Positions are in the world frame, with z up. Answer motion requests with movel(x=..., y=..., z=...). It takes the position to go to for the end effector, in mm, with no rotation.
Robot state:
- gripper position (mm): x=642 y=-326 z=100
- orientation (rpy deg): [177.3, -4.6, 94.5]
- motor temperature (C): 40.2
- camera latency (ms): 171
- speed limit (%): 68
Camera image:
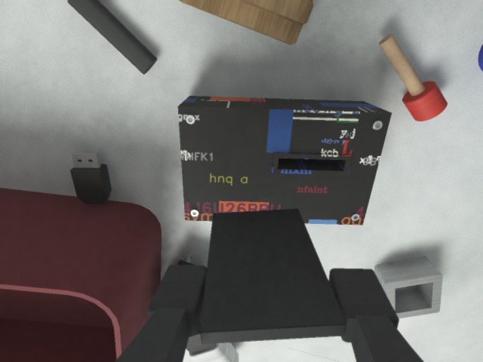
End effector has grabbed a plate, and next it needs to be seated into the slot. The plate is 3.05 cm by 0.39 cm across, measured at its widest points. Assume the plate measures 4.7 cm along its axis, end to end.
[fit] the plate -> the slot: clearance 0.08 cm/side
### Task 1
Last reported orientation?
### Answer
[177.3, -4.6, 94.5]
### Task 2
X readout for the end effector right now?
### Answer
642 mm
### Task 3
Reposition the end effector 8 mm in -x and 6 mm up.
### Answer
movel(x=634, y=-326, z=106)
